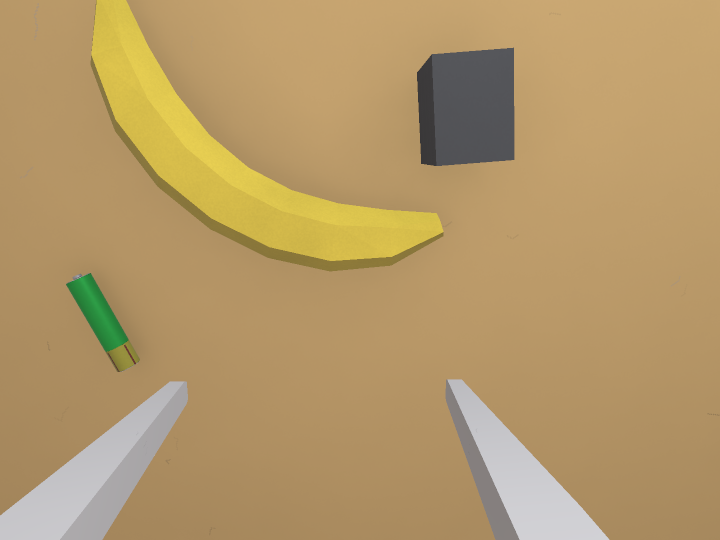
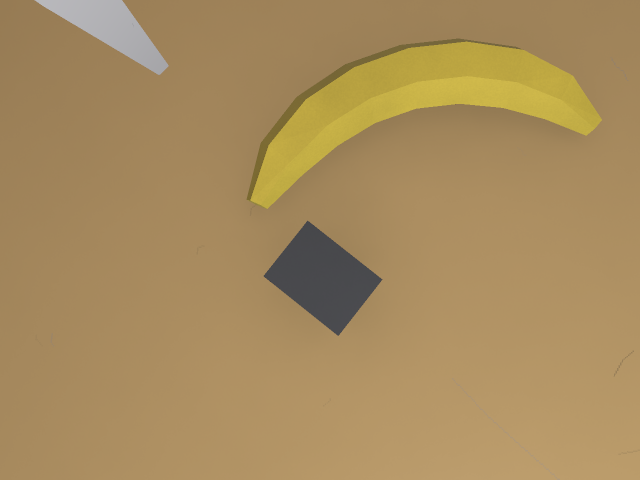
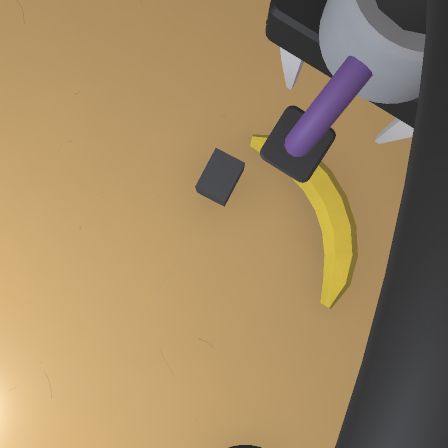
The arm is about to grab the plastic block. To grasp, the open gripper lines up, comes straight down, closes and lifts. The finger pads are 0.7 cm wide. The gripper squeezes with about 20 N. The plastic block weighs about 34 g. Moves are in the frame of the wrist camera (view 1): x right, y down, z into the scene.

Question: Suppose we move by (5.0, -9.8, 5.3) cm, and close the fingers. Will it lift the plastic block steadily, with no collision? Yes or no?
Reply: Yes

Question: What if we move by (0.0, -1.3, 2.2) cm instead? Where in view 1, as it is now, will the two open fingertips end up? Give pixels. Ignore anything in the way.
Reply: (210, 333) and (434, 331)
